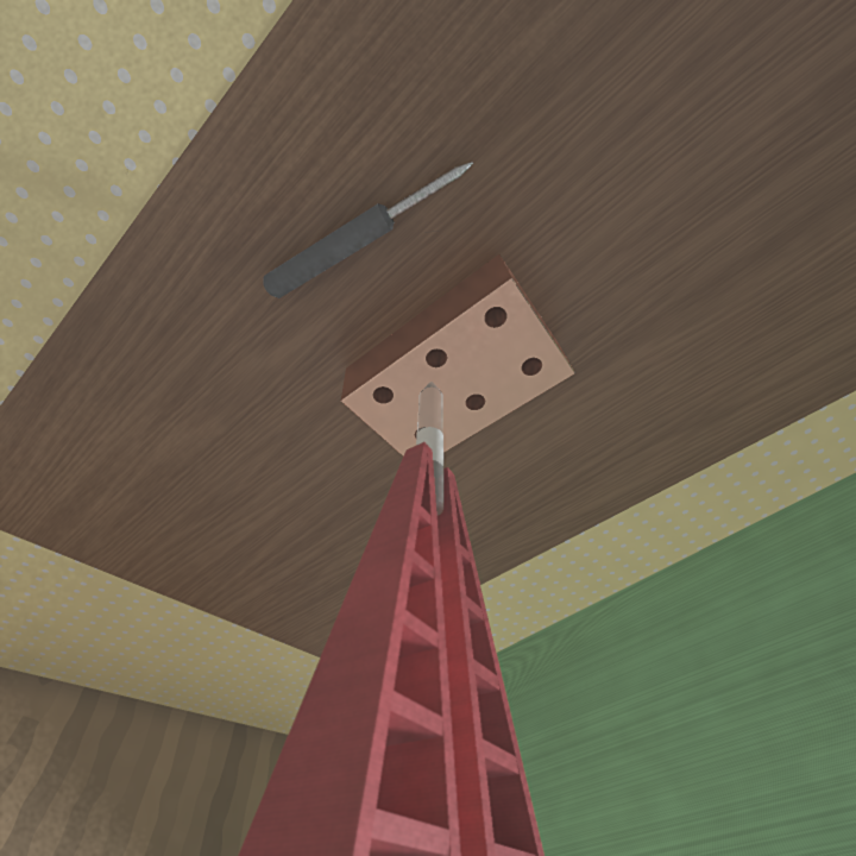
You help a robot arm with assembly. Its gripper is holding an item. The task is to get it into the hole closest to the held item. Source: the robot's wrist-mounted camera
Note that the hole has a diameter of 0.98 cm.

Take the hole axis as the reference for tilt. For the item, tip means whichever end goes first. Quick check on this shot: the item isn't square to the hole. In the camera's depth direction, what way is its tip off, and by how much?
Toward the camera, 2.3°
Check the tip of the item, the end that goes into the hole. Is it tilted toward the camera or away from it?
Toward the camera
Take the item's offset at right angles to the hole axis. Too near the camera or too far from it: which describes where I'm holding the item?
Too near the camera.
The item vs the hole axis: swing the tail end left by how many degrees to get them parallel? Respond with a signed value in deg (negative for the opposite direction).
-4.6
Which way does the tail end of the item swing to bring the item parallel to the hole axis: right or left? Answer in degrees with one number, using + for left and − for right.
-4.6
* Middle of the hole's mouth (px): [436, 358]
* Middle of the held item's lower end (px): [431, 384]
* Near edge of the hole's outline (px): [435, 348]
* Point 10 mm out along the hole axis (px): [438, 370]
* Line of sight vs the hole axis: 30.5°
